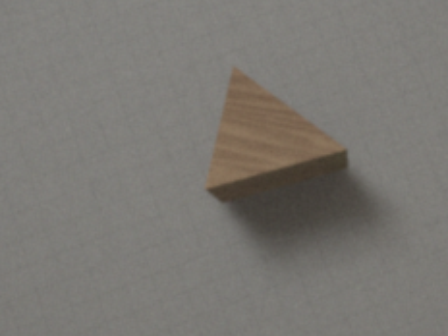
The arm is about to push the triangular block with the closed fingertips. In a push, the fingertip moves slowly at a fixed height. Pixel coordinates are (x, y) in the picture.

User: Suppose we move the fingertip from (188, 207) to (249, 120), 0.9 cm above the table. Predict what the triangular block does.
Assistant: It slides, and turns clockwise by about 25° (seen from above).
